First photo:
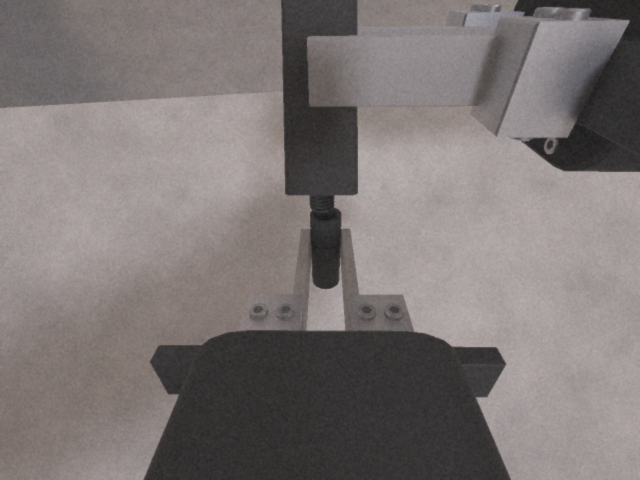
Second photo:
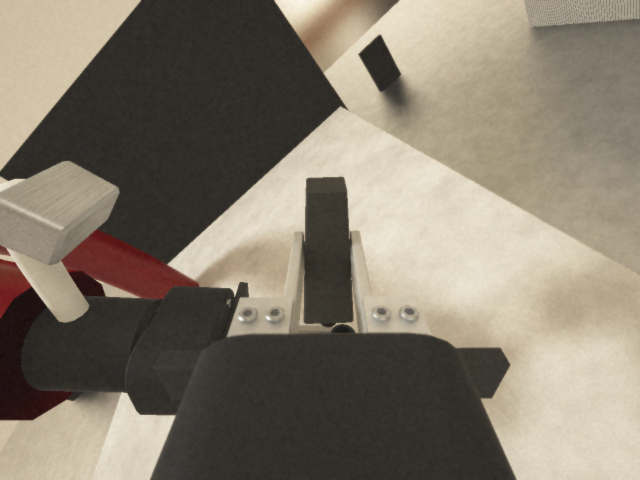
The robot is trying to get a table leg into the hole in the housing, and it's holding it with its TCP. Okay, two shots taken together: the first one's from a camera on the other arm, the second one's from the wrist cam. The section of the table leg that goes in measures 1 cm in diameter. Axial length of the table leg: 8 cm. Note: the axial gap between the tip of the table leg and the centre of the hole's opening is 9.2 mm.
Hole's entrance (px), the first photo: x=325, y=214
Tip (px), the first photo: x=322, y=206
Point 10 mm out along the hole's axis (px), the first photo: x=325, y=193
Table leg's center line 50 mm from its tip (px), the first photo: x=320, y=59
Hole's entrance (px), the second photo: x=343, y=334
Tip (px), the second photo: x=328, y=320
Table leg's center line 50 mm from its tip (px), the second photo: x=326, y=245
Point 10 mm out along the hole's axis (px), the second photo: x=344, y=321
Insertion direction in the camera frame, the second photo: [-0.03, 0.83, 0.55]
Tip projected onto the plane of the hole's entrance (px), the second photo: x=327, y=331
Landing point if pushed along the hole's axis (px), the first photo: x=322, y=225
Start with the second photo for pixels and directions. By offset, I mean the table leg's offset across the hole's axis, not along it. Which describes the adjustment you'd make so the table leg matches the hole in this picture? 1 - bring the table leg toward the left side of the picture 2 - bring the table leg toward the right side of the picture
2
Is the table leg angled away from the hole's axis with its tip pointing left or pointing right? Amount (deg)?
Right, 3°
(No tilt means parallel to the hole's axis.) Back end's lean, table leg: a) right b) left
b
